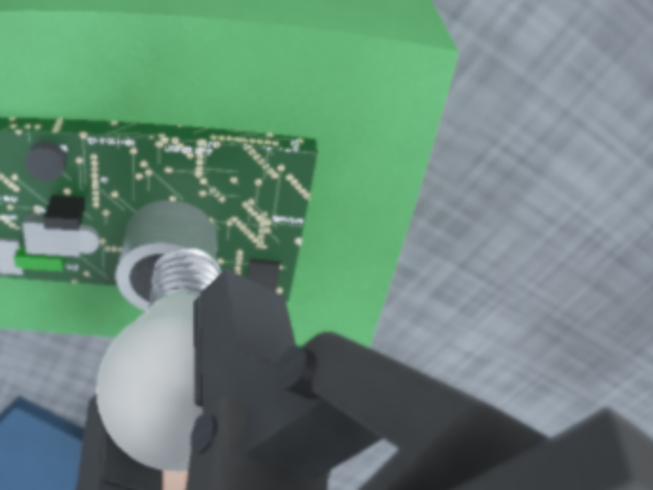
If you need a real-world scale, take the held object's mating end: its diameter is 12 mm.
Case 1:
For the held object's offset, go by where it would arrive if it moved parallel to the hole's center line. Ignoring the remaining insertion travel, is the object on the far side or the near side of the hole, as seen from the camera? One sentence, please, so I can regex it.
It is on the near side.

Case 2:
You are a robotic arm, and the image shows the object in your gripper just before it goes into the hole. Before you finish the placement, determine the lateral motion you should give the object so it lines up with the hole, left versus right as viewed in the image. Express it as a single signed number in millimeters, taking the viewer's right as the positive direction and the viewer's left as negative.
-3.9 mm

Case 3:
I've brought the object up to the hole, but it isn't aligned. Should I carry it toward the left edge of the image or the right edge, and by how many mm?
The left edge, 3.9 mm

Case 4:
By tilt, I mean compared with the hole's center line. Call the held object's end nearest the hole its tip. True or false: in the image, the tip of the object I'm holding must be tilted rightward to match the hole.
True

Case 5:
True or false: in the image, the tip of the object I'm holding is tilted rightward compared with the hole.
False

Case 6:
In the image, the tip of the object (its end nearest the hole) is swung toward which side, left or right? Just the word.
left
